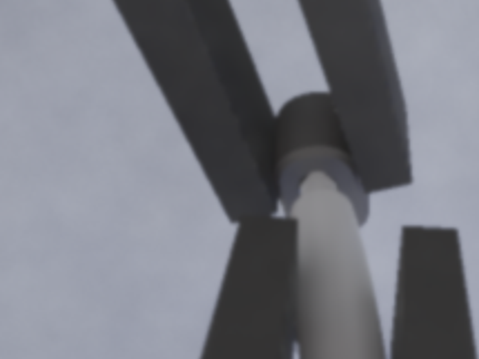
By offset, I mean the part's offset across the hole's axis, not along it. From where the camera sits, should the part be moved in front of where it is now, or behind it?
behind
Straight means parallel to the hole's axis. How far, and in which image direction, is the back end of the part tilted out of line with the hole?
5° to the right
